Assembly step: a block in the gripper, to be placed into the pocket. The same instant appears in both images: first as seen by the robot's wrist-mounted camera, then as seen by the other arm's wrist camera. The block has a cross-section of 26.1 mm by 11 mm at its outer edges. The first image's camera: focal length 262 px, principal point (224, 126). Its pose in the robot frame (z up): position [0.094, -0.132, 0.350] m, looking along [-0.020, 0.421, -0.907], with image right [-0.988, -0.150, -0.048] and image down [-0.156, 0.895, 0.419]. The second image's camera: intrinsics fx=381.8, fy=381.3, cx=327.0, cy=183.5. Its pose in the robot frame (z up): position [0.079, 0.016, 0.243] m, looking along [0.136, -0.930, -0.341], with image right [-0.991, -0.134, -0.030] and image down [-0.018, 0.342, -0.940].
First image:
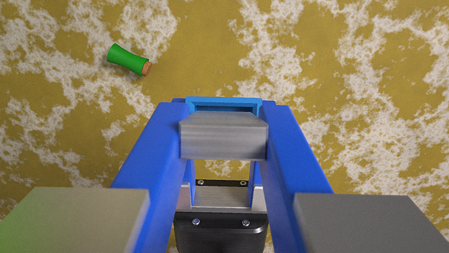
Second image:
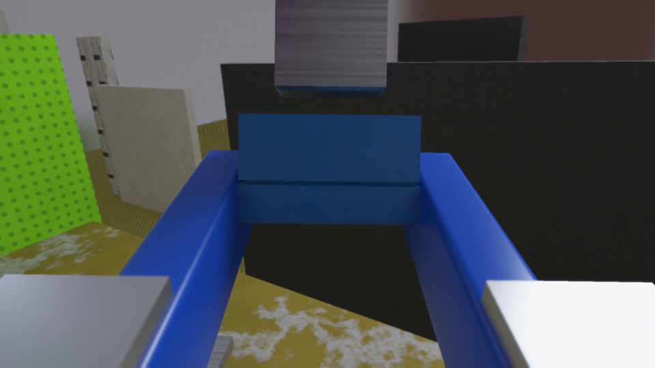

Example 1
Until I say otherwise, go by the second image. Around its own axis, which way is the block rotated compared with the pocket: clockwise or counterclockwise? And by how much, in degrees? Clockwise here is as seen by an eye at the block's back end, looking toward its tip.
0.0°
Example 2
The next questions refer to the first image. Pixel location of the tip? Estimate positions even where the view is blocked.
(223, 122)
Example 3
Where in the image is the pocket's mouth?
(223, 121)
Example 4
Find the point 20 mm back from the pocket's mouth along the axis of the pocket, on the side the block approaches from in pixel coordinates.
(223, 125)
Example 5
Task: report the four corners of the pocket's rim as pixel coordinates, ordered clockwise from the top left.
(194, 105), (253, 107), (252, 136), (193, 134)
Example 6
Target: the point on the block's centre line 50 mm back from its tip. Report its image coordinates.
(223, 139)
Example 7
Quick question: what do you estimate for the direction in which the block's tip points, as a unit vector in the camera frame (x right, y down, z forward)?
[0.00, -0.12, 0.99]
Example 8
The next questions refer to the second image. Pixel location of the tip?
(330, 94)
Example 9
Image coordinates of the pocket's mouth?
(329, 121)
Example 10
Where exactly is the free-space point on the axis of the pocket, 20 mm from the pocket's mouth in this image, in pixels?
(330, 40)
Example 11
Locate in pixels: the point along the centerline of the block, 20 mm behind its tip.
(331, 12)
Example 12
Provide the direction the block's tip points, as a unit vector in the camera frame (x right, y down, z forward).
[-0.02, 1.00, 0.04]
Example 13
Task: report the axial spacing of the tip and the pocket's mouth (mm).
7 mm
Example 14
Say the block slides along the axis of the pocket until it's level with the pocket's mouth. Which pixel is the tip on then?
(329, 121)
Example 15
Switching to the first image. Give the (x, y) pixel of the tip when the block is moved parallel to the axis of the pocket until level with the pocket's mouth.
(223, 120)
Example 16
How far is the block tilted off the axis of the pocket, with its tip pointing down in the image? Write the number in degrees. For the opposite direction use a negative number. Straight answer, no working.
0.0
